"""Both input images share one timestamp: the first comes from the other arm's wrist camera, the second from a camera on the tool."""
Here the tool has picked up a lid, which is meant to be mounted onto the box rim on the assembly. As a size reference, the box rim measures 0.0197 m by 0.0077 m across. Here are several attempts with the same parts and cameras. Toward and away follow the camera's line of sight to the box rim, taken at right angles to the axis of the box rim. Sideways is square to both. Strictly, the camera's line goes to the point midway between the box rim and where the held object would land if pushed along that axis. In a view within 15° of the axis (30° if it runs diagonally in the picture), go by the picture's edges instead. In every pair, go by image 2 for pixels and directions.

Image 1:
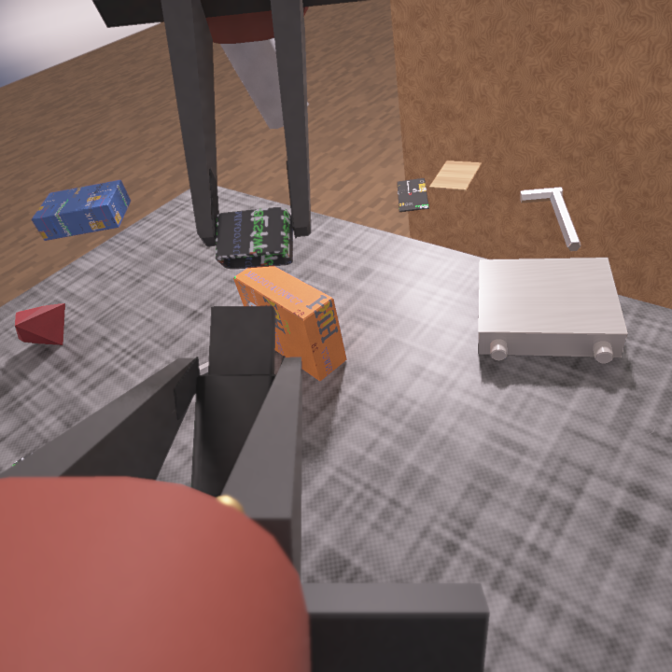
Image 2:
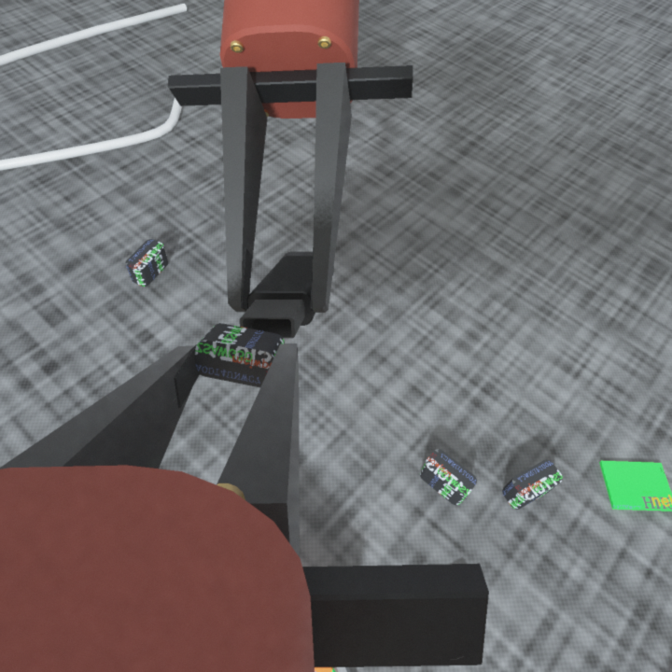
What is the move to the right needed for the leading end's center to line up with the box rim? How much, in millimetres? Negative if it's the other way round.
2.8
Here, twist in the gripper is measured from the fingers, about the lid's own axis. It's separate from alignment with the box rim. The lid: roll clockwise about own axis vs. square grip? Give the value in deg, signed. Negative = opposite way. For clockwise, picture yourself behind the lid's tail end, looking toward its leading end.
11
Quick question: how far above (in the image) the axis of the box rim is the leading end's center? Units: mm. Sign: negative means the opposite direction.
-0.2
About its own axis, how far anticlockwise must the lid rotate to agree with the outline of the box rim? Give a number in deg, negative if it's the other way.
11
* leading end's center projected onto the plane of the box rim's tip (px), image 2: x=259, y=328

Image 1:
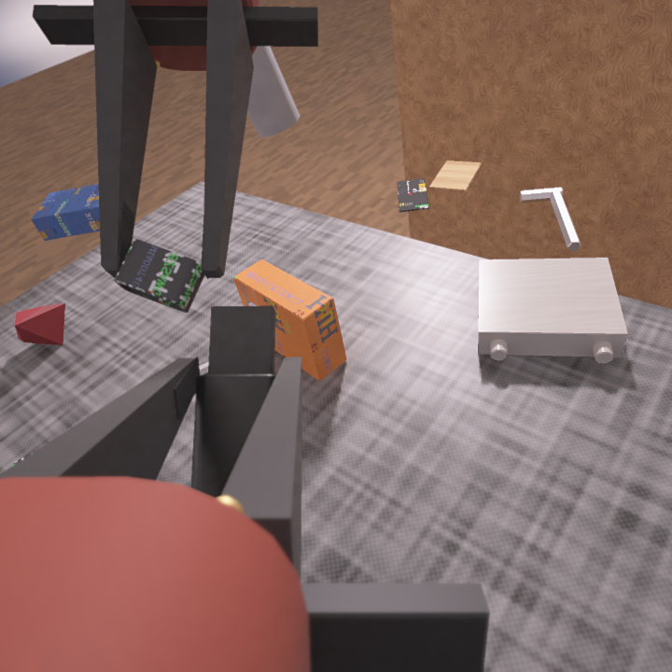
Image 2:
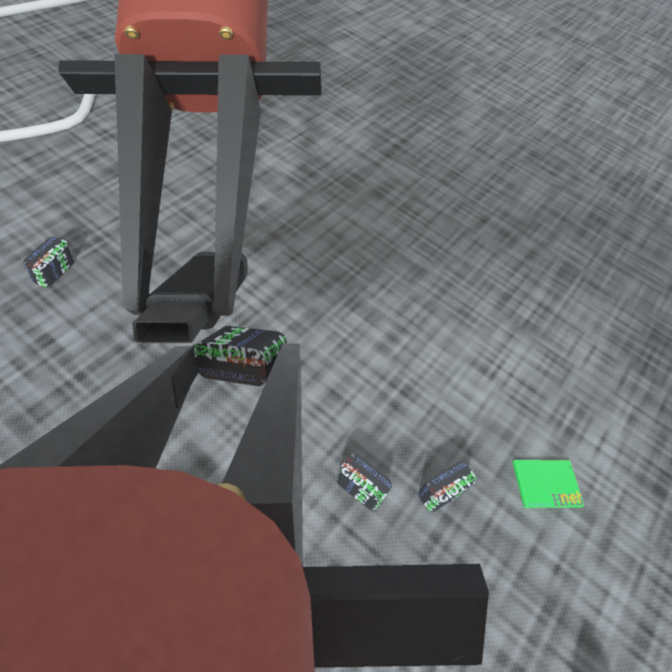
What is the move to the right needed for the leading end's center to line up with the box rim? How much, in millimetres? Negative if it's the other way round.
-31.0
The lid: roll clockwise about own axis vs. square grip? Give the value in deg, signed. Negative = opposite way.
0
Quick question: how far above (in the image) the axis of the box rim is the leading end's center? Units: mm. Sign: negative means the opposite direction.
-2.7
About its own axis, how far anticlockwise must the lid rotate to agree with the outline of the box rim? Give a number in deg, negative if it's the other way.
-2
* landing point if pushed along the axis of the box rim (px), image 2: x=256, y=339

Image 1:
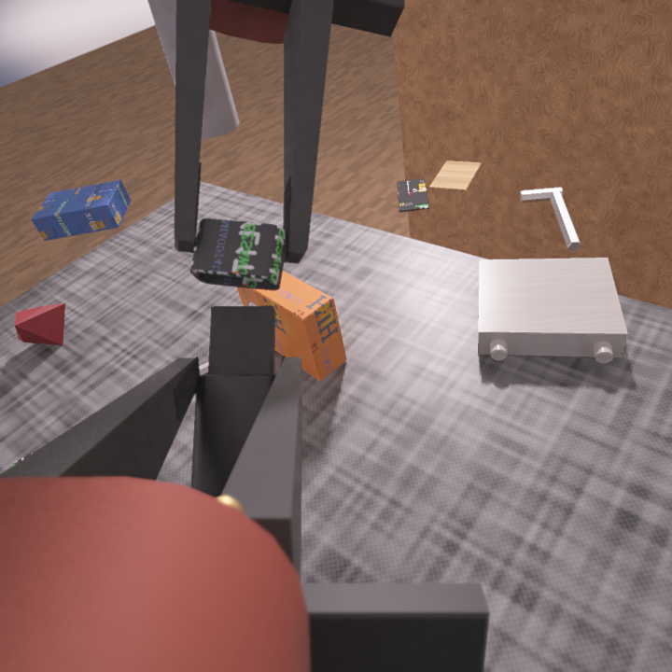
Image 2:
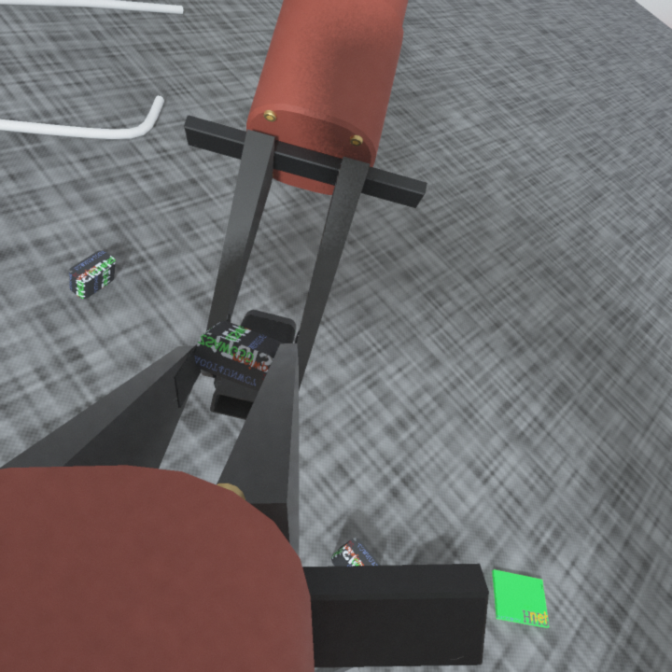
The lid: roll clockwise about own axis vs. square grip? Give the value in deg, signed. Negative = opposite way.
21
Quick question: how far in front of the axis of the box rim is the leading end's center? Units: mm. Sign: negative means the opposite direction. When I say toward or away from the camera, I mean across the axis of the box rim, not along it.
22.4
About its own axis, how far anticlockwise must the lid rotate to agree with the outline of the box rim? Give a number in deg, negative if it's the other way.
5
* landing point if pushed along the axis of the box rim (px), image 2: x=248, y=345
